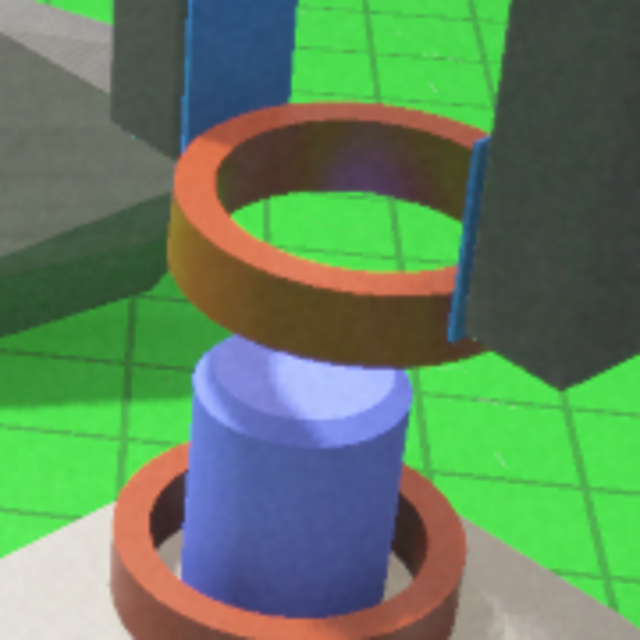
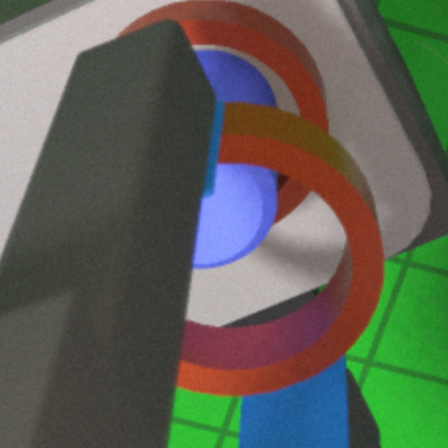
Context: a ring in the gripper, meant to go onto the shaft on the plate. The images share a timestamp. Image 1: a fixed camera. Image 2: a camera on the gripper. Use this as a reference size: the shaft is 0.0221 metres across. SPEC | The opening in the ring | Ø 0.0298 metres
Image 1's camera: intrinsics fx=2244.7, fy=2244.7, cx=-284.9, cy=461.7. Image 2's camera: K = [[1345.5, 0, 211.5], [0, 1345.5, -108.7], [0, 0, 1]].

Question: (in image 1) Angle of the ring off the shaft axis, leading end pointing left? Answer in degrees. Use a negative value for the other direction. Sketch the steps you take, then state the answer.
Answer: Leading end at (353, 265)
10 mm back along its center line: (367, 180)
If it were straight, that would be at (363, 179)
The difference has a component of 4.0 px right
At about 10.43 px/mm, that's 4.0 / 10.43 = 0.4 mm
Its tail end leans asin(0.4 / 10) = 2° that way, so its leading end points left
Final answer: 2

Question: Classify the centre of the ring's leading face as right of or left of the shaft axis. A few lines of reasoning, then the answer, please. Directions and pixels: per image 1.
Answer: Leading end at (353, 265), shaft at (303, 368)
Gap along the axis ≈ 10.2 mm
Pushed straight on, it lands at (343, 348)
Its miss has a component of 37.5 px right
Scale that way ≈ 9.92 px/mm
Offset = 37.5 / 9.92 = 3.8 mm
Final answer: Right

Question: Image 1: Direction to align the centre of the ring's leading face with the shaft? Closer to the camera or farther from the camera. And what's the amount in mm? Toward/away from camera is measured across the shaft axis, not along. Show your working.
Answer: Image 1: leading end at (353, 265), shaft at (303, 368)
Image 2: leading end at (231, 230), shaft at (196, 207)
Let g be the gap along the axis, d the offset away from image 1's camera, and s the offset to the right in image 1
s ≈ 3.8 mm
In image 1 it looks 10.9 mm out along the axis: 0.83 g + 0.56 d - 0.01 s = 10.9
In image 2 it looks 2.4 mm out along the axis: 0.52 g - 0.82 d + 0.24 s = 2.4
Solving: g = 10.1 mm, d = 4.6 mm
Final answer: Closer, 4.6 mm
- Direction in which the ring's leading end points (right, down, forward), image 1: [0.03, 0.79, 0.61]
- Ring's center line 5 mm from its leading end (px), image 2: (231, 252)
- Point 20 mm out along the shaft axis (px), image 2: (186, 292)
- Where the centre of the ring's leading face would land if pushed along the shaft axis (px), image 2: (234, 190)
